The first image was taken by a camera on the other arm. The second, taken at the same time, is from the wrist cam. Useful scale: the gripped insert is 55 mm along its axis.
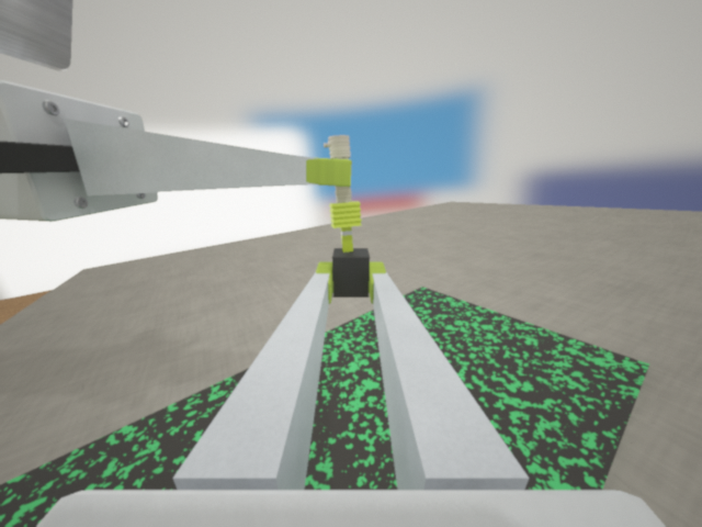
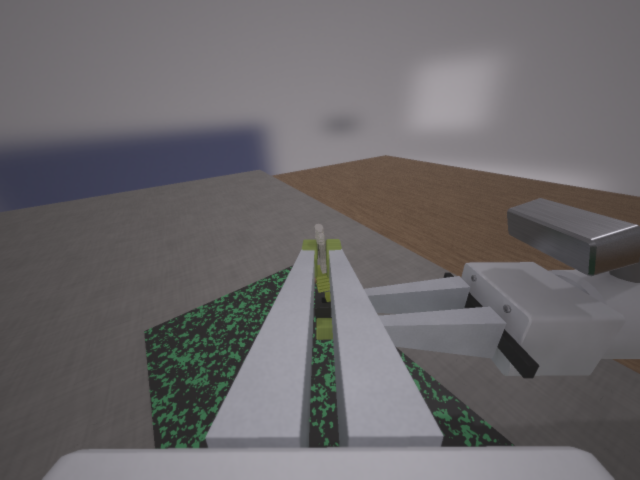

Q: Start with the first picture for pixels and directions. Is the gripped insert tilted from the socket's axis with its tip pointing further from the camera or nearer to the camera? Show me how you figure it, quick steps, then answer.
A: If it were straight, the gripped insert would be seen about 74° from end-on
It's seen about 78° from end-on
Its tail end leans 78 - 74 = 4° further from the camera, so its tip points nearer to the camera
Answer: Nearer
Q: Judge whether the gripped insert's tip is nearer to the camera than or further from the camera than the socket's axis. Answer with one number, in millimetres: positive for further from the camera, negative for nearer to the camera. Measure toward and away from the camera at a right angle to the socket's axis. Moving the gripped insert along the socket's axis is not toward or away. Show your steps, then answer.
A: The first picture: tip at (347, 251), socket at (348, 251)
The second picture: tip at (328, 299), socket at (324, 300)
Let g be the gap along the axis, d the offset away from the first picture's camera, and s the offset to the right in the first picture
s ≈ -0.1 mm
In the first picture it looks -0.1 mm out along the axis: 0.96 g + 0.27 d = -0.1
In the second picture it looks 2.6 mm across the axis (right is positive): -1.0 d + 0.01 s = 2.6
Solving: g = 0.6 mm, d = -2.6 mm
Answer: -2.6
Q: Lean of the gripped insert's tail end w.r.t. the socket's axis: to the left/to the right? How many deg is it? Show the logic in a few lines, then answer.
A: Tip at (347, 251)
50 mm back along its center line: (339, 147)
If it were straight, that would be at (347, 145)
The difference has a component of 8.0 px to the left
At about 2.16 px/mm, that's 8.0 / 2.16 = 3.7 mm
Its tail end leans asin(3.7 / 50) = 4° that way, so its tip points to the right
Answer: 4 degrees left
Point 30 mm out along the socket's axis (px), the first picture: (348, 192)
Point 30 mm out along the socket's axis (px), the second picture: (322, 261)
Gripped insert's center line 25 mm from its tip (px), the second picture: (324, 269)
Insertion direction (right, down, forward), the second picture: [0.06, 0.91, 0.40]
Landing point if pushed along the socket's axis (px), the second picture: (328, 299)
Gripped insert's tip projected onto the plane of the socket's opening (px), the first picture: (347, 252)
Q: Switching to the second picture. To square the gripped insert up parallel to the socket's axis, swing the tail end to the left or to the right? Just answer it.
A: Right
